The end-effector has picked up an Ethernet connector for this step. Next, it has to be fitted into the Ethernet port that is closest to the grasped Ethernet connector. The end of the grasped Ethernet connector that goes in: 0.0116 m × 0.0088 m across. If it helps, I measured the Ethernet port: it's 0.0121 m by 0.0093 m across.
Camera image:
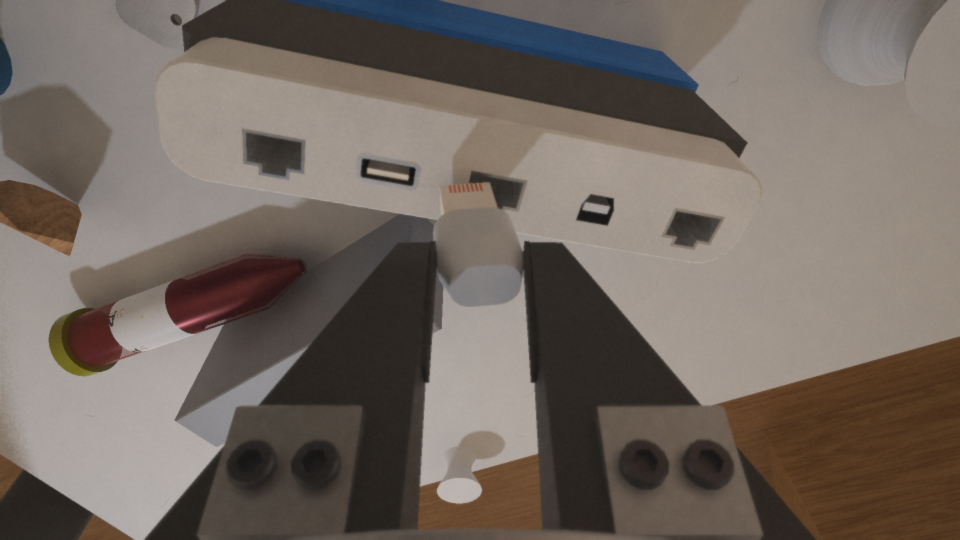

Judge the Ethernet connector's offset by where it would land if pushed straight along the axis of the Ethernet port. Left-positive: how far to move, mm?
-7.3 mm

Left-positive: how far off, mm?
7.3 mm

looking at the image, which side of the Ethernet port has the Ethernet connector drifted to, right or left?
left

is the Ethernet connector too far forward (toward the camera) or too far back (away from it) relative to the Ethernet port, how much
too far forward, 1.0 mm

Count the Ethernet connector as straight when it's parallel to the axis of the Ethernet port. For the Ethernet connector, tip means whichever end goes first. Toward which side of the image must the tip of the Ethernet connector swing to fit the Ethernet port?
Right

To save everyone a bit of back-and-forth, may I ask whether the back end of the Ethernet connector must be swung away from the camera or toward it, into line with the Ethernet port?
Toward

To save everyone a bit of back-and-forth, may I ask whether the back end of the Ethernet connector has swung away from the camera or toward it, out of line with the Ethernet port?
Away

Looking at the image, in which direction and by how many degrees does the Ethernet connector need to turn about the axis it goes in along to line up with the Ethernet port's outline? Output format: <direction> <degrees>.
clockwise 12

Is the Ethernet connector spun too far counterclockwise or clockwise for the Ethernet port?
Counterclockwise

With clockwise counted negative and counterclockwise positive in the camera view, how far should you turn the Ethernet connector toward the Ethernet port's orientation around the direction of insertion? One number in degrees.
-12°
